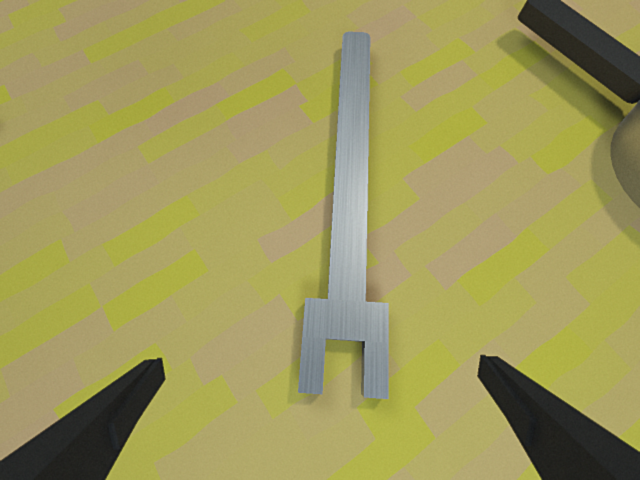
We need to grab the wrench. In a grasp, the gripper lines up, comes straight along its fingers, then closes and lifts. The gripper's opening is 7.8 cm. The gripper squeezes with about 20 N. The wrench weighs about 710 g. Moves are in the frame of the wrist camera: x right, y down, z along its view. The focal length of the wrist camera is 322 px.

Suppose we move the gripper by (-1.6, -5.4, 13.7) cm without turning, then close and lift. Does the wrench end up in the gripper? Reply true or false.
false

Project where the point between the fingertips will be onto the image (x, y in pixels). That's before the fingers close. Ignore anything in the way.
(296, 206)

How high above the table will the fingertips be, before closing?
0.8 cm

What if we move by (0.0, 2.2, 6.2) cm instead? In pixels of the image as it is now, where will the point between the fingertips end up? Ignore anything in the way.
(320, 360)

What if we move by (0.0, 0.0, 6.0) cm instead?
(320, 312)

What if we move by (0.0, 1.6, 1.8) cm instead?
(321, 394)

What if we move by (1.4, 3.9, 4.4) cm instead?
(358, 423)

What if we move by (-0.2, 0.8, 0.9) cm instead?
(312, 382)

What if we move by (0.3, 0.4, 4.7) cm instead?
(327, 330)
